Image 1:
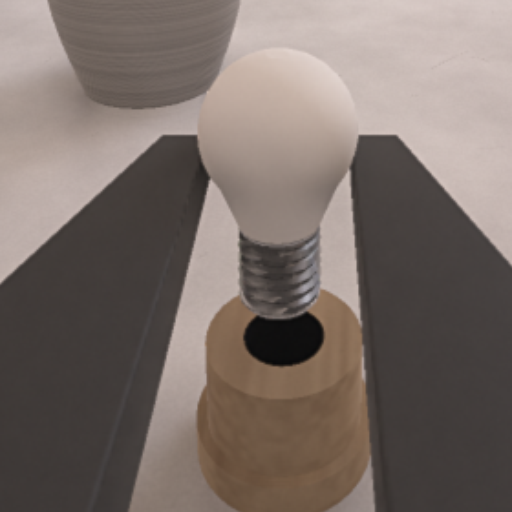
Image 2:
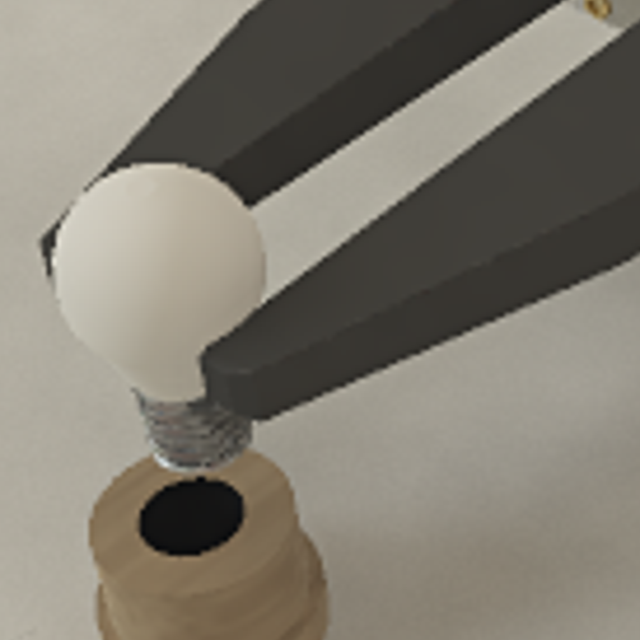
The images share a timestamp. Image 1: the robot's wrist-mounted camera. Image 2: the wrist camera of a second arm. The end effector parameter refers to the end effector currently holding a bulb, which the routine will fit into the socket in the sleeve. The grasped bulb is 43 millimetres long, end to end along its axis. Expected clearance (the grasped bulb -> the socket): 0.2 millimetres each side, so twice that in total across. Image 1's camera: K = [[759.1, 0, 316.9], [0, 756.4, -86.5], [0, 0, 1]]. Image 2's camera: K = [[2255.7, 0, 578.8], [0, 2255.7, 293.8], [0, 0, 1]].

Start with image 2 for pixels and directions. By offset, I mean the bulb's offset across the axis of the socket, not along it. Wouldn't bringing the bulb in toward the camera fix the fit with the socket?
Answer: Yes

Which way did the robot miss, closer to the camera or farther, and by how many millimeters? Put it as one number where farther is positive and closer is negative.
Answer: +1.8 mm

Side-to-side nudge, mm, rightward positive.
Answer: -3.7 mm

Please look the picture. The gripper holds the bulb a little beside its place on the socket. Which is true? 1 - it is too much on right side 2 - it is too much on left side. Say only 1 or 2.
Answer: 1

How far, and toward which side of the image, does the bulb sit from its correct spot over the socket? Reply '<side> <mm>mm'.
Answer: right 3.7mm
